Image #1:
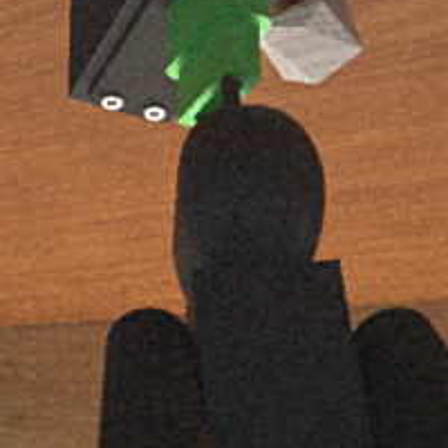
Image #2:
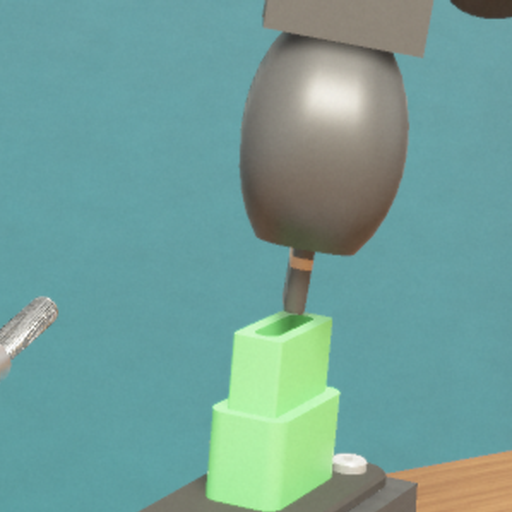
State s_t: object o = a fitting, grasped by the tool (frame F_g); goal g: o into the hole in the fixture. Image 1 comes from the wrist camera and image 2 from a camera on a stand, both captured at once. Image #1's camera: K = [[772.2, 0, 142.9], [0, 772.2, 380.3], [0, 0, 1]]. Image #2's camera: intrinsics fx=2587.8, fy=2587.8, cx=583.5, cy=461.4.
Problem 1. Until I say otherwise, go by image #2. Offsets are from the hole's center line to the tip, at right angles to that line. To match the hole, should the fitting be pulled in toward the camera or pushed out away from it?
Pulled in

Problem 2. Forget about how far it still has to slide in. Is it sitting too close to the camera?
No

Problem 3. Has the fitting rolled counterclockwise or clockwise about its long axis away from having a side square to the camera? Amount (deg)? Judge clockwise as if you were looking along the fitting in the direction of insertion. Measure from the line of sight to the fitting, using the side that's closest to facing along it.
Counterclockwise, 2°

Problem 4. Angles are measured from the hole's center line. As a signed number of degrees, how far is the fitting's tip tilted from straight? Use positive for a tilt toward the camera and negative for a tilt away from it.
+4°

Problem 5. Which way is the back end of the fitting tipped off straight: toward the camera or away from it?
The back end is tipped away from the camera.

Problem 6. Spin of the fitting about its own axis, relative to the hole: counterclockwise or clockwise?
Counterclockwise

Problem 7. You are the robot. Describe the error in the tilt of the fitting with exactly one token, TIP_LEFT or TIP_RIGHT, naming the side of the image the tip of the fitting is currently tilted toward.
TIP_LEFT
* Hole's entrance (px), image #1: (217,102)
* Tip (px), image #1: (225,100)
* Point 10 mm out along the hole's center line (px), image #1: (219,152)
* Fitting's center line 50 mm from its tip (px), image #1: (262,373)
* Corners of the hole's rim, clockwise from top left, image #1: (229,77), (247,82), (207,124), (190,120)
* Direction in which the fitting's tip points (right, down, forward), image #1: [-0.08, -0.95, 0.30]
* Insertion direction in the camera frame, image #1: [0.00, -0.97, 0.23]
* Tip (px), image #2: (292,306)
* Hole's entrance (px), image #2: (284,325)
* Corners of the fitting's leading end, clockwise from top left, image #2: (282,296), (302,300), (303,315), (283,312)
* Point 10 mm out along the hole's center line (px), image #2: (290,255)
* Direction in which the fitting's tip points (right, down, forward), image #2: [-0.19, 0.96, 0.20]
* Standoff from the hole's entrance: 2 mm
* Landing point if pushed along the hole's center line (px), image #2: (291,319)
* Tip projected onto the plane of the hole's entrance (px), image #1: (225,90)

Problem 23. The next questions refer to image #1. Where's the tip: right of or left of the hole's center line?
Right

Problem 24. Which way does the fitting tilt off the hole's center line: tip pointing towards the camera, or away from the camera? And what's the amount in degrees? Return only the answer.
Away, 4°

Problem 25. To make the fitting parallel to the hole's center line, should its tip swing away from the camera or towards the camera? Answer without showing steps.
Towards
